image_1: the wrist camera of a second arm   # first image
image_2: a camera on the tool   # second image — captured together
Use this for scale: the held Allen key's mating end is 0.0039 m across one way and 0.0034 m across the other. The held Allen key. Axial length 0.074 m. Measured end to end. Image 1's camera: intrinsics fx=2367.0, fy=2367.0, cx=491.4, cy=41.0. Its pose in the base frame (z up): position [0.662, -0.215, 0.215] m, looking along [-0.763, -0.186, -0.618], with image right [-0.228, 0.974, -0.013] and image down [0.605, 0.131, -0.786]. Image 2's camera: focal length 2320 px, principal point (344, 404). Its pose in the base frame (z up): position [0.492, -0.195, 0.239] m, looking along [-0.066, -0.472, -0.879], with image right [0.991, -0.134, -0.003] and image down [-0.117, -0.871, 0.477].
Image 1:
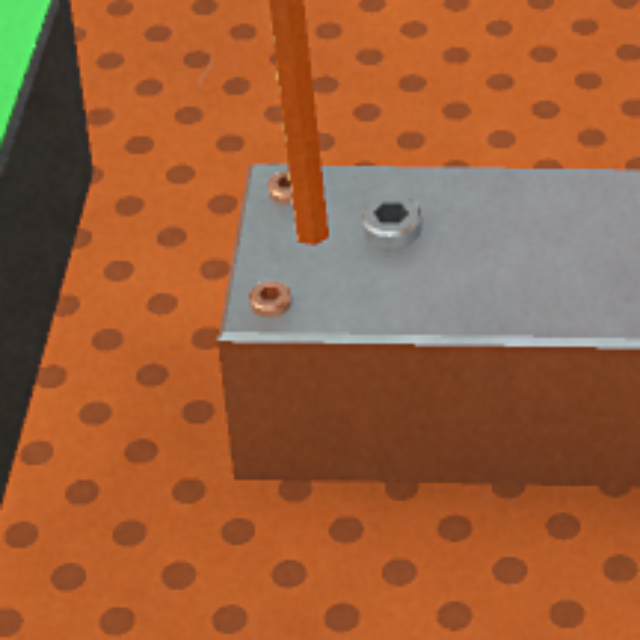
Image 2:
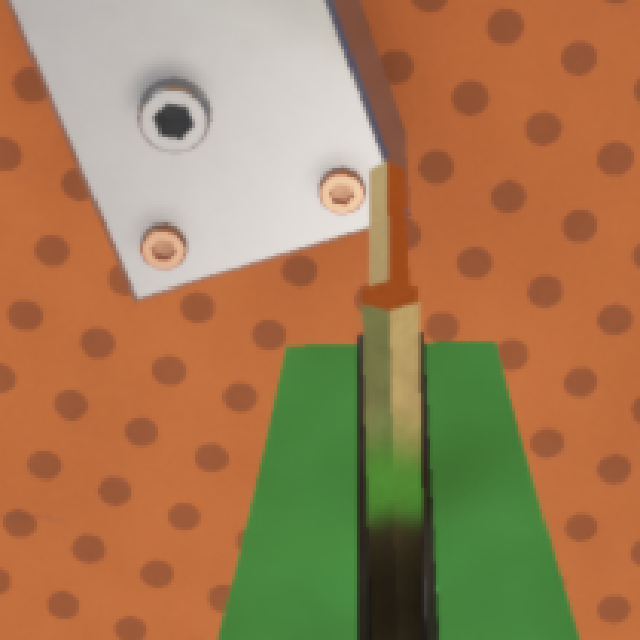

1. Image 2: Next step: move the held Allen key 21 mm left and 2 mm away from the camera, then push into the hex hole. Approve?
Not yet. Turn the held Allen key 17° counterclockwise, as seen from its rear end. Then make that move, and slide it straight in.
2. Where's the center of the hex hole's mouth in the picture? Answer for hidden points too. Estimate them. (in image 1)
(391, 213)
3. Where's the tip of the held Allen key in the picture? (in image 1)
(312, 235)
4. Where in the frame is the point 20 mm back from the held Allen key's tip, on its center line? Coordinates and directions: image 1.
(296, 90)
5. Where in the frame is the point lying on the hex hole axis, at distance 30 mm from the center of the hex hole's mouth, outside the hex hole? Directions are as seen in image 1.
(380, 11)
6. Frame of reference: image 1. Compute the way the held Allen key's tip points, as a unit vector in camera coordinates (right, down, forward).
[0.04, 0.79, 0.61]
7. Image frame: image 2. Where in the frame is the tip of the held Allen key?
(386, 178)
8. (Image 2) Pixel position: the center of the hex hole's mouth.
(173, 121)
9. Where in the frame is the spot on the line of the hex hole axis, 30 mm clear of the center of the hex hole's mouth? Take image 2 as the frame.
(150, 249)
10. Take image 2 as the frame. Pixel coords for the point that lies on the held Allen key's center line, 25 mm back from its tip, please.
(389, 303)
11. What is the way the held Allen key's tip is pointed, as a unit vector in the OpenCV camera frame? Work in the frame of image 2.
[0.01, -0.50, 0.87]
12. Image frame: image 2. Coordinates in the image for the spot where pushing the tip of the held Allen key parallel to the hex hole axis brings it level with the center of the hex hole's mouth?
(384, 120)
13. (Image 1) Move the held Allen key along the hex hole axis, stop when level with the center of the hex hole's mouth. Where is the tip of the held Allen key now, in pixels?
(320, 331)
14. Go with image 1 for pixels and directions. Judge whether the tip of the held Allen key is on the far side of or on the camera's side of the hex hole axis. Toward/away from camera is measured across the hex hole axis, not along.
camera's side
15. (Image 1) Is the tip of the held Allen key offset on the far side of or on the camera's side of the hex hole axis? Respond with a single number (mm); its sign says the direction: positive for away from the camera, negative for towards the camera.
-19
